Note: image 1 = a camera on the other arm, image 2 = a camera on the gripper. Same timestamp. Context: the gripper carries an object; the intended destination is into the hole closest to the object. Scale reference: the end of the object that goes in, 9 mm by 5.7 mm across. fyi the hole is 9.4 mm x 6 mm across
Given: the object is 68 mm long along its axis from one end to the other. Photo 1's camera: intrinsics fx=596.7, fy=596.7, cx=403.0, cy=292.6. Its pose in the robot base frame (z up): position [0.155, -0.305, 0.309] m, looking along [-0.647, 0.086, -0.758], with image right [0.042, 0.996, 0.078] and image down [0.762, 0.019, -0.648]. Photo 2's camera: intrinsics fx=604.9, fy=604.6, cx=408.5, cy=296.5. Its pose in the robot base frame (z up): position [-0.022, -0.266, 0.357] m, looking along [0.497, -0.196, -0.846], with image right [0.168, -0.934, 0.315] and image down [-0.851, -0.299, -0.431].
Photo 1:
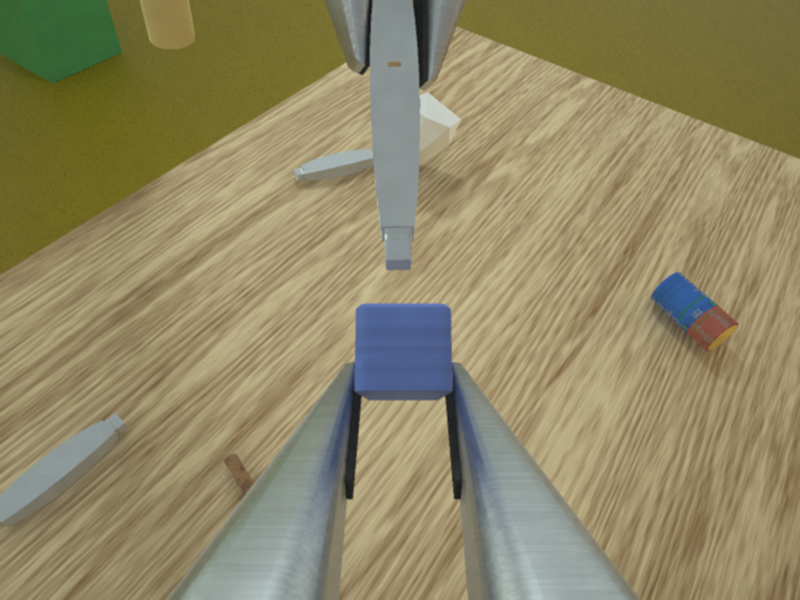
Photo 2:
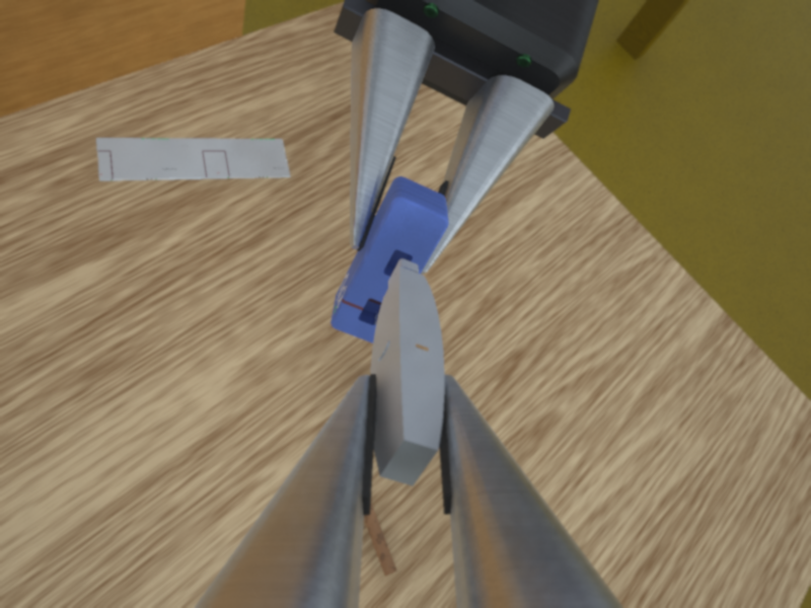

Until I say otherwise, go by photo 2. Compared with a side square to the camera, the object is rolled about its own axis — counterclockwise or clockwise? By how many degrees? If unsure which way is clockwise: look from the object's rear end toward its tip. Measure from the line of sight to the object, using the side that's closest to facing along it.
Clockwise, 26°
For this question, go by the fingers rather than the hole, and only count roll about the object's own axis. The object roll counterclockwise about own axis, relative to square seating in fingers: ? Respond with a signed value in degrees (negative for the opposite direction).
-25
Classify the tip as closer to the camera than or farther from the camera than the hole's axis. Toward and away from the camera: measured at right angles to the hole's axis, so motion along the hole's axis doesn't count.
Closer
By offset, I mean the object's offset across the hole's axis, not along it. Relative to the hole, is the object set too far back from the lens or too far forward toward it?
Too far forward toward the lens, 3.9 mm.
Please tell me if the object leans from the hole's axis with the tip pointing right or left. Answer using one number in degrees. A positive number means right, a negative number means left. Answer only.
-1
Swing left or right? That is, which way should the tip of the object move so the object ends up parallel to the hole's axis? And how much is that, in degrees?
Right, 1°
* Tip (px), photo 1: [398, 265]
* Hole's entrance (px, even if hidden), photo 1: [397, 320]
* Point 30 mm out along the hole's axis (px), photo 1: [397, 190]
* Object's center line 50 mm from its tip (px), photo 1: [393, 56]
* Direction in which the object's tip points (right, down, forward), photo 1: [0.03, 0.98, -0.21]
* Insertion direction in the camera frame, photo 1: [0.00, 0.98, -0.21]
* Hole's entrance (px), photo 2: [397, 264]
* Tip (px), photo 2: [403, 273]
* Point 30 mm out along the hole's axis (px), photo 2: [396, 323]
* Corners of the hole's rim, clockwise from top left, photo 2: [395, 248], [413, 256], [400, 280], [382, 273]
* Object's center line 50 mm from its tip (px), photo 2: [406, 396]
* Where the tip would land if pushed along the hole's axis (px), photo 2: [403, 253]
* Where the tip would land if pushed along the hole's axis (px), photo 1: [398, 317]
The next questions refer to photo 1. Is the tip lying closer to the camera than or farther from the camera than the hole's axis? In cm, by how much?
Closer, 0.42 cm
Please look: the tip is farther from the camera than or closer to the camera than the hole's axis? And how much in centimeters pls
Closer, 0.42 cm
